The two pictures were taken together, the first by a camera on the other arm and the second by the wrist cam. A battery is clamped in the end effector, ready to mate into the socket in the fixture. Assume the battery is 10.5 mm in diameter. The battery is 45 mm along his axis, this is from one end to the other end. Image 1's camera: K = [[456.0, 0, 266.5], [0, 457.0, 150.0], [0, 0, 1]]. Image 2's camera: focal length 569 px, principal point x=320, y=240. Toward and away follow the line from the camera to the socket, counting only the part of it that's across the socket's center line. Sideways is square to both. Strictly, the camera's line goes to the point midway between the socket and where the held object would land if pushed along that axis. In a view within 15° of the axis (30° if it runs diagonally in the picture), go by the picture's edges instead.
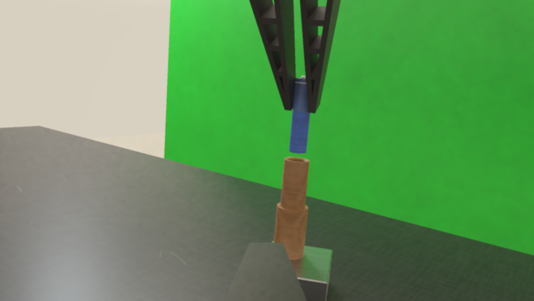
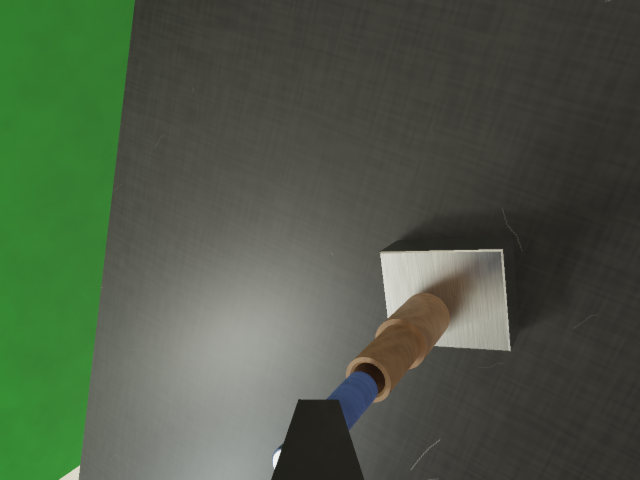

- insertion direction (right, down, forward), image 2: [0.46, -0.22, 0.86]
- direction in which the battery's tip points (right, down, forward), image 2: [0.46, -0.22, 0.86]
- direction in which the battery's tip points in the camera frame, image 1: [-0.08, 0.98, 0.18]
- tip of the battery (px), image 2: x=362, y=386
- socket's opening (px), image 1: x=296, y=159
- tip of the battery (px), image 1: x=297, y=152
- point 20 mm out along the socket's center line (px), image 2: x=340, y=410
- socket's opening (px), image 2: x=368, y=379
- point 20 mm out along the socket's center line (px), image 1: x=300, y=126
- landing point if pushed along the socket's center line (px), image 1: x=296, y=159
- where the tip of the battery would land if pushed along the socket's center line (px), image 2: x=368, y=380
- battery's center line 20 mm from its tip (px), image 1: x=300, y=119
